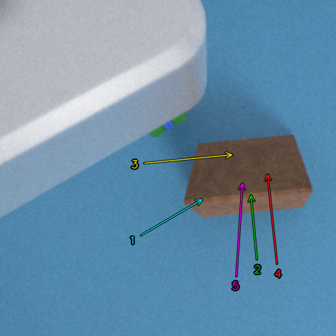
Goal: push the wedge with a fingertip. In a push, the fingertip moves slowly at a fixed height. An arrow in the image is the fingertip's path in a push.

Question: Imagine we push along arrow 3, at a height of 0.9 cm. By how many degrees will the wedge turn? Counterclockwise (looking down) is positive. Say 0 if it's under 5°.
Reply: -33

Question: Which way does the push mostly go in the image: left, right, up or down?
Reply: right

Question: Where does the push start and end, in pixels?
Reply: From [144, 163] to [231, 154]
